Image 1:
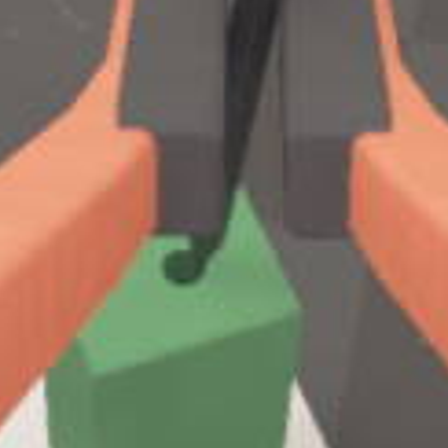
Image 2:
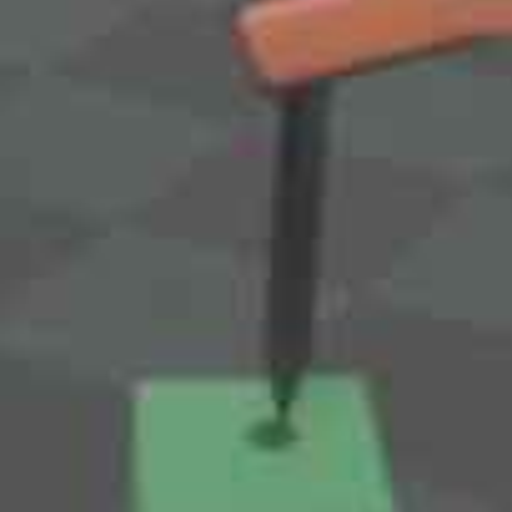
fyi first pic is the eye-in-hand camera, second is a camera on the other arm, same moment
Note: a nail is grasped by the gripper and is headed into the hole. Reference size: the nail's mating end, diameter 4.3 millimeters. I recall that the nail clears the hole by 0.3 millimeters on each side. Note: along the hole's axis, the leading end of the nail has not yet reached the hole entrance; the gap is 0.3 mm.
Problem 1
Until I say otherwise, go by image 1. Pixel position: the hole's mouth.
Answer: [183, 267]
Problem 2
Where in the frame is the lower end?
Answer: [199, 268]
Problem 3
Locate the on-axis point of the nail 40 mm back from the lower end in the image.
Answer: [254, 17]
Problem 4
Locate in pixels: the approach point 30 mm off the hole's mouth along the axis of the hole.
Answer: [191, 86]
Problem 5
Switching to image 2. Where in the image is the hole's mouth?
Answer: [273, 435]
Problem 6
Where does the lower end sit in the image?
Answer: [282, 423]
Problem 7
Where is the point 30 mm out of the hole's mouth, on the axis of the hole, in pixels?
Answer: [287, 123]
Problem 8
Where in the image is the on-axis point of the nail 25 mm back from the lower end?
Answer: [300, 156]
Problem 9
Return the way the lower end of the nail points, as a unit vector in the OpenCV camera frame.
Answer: [-0.10, 0.95, 0.31]
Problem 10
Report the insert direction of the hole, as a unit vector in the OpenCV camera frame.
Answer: [-0.09, 0.91, 0.40]
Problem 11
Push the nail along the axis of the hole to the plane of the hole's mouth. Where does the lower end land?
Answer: [282, 426]
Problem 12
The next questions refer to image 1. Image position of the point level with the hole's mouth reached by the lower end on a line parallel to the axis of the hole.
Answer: [198, 270]
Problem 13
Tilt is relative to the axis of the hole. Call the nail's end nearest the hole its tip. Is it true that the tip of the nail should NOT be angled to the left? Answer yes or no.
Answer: yes
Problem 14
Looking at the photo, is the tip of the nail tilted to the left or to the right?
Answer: To the left.
